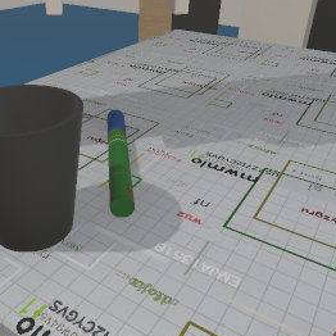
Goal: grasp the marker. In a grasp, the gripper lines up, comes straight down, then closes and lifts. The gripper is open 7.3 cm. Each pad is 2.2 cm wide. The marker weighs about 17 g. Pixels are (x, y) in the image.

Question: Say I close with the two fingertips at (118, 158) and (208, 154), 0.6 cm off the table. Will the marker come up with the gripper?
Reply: No
